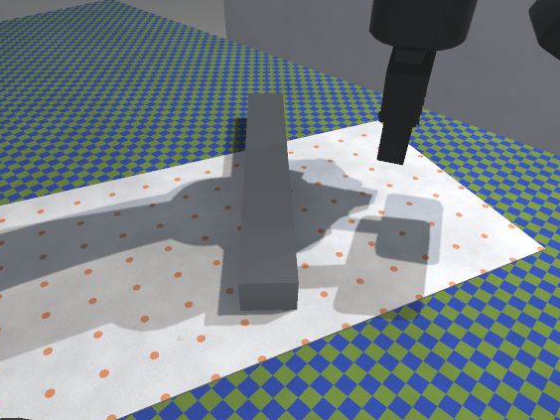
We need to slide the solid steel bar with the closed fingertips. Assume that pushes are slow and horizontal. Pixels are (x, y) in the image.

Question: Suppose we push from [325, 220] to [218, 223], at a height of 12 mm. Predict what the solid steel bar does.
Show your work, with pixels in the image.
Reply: In the image, it goes mostly left.
The center of mass is at [266, 174].
The push's line passes below the center of mass.
Pushing left, below the center of mass, turns it clockwise.
Answer: It slides, and turns clockwise by about 25° (seen from above).
